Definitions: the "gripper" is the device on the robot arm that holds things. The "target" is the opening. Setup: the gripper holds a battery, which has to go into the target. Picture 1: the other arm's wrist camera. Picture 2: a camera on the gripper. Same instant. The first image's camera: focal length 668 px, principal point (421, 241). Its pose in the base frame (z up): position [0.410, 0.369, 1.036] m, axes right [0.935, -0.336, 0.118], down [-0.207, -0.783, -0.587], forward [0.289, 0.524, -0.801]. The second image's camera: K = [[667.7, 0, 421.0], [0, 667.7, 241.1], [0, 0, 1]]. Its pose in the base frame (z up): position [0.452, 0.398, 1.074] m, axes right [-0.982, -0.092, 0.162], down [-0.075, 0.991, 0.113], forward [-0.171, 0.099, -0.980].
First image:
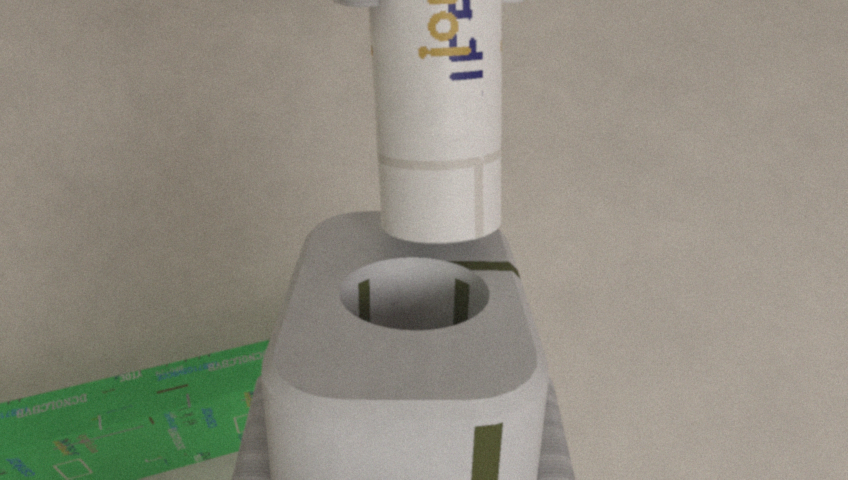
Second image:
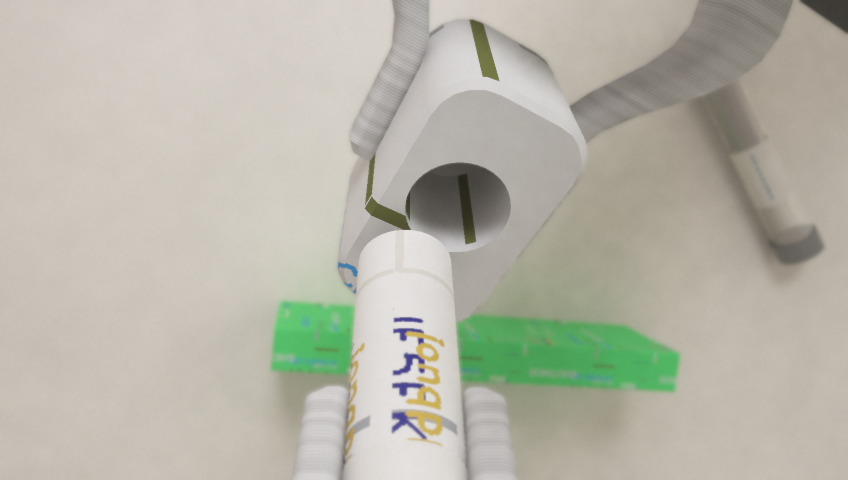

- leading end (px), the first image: (441, 225)
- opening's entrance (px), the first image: (414, 290)
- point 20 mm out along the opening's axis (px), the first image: (417, 104)
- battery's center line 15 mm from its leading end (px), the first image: (437, 99)
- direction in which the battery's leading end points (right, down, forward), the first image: [0.04, 0.94, 0.34]
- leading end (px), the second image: (404, 263)
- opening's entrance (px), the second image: (457, 209)
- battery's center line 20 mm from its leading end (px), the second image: (404, 366)
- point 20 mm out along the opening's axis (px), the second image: (466, 293)
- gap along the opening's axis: 2.9 mm
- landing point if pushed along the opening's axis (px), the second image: (405, 252)
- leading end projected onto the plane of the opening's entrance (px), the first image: (440, 247)

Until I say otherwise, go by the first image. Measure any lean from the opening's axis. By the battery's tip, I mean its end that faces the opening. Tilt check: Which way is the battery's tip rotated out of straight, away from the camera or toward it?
The tip is rotated 5° toward the camera.

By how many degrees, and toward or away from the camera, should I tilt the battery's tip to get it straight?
5 degrees, away from the camera.

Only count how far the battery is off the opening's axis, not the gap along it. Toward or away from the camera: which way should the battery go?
Toward the camera

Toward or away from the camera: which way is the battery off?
Away from the camera

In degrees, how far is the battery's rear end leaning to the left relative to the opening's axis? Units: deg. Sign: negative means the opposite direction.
3

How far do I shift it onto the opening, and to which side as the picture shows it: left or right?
2.8 mm to the left

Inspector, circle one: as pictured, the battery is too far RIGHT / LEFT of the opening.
Right

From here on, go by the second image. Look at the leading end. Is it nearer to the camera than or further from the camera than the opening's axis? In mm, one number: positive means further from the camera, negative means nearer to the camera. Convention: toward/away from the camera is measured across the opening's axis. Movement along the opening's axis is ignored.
7.7

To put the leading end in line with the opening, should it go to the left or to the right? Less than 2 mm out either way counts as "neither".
right

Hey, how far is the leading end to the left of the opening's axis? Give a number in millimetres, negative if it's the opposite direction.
8.4
